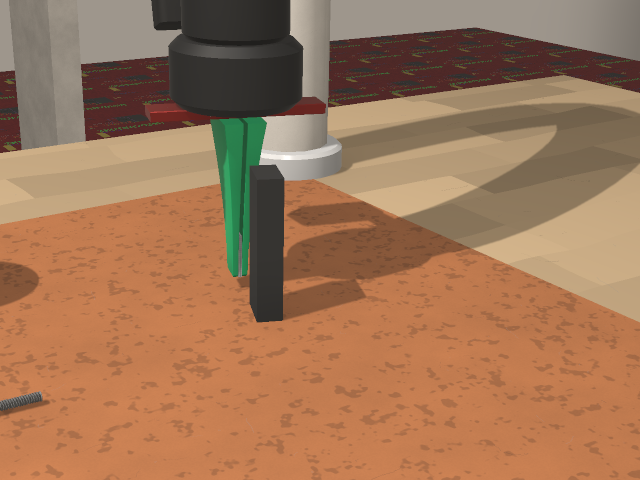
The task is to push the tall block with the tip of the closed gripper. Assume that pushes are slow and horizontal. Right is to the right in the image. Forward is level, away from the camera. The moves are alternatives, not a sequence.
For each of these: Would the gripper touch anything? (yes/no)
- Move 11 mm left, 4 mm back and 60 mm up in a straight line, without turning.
no
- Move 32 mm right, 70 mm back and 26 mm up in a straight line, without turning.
yes
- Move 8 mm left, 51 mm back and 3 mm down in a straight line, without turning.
yes
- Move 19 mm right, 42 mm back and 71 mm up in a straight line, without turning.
yes
